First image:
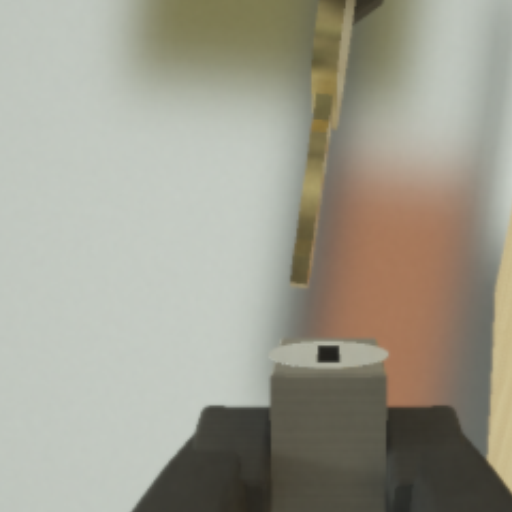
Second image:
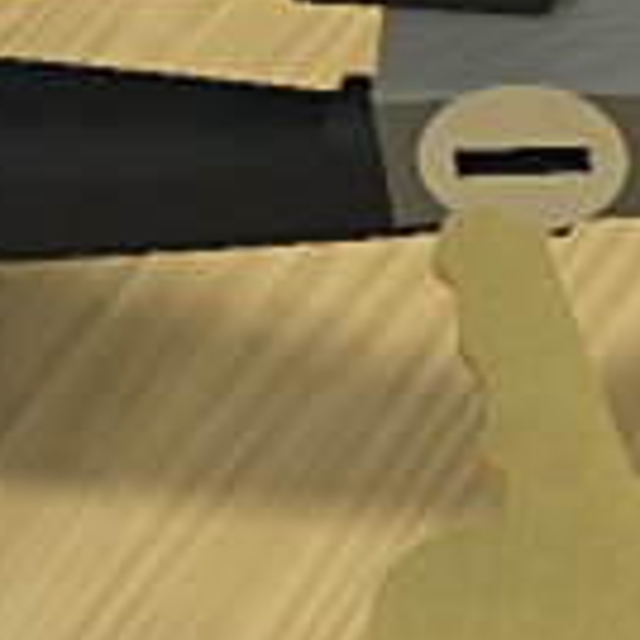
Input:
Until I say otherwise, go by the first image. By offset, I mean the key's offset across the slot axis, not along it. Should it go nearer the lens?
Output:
No
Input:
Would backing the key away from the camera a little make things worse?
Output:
No
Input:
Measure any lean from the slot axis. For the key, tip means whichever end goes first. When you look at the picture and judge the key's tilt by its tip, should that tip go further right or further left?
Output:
The tip should go further right.
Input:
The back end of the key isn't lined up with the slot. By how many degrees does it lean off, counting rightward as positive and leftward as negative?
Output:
+7.8°
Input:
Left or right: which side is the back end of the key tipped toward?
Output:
Right
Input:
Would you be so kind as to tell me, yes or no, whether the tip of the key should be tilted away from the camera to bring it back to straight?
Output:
Yes
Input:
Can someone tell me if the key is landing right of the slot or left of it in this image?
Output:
It's landing left of it.
